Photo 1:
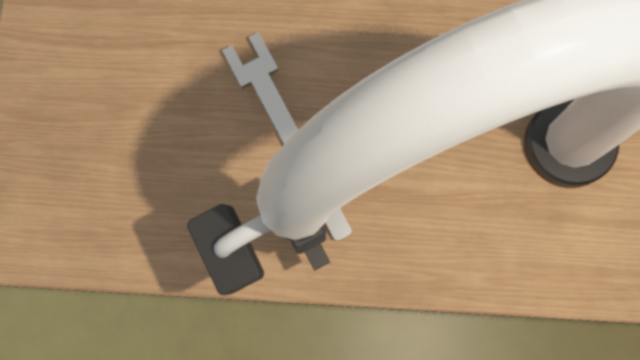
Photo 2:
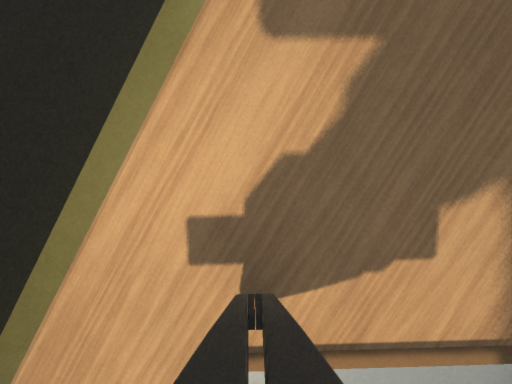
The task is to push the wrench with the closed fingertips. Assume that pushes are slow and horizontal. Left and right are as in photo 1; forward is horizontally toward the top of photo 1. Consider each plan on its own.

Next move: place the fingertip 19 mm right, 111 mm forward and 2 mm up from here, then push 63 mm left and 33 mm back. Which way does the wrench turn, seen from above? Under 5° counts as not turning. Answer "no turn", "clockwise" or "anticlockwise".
clockwise

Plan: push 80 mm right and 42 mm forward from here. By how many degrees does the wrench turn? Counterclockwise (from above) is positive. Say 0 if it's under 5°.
26

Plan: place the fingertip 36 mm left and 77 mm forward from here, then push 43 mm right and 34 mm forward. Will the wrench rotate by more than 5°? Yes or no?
Yes

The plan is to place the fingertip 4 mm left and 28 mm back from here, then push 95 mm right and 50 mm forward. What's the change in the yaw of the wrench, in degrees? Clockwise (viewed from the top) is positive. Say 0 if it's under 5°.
-23

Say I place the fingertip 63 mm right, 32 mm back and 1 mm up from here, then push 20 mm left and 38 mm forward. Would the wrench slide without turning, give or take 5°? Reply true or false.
true

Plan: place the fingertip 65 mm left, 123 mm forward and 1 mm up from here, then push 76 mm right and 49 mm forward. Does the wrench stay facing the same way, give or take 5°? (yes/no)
no

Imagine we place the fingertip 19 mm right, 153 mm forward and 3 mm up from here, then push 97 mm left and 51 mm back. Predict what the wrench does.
It slides, and turns counterclockwise by about 30° (seen from above).

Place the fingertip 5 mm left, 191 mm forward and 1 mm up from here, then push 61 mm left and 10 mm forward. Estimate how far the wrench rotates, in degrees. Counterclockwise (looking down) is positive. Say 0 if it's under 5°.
9
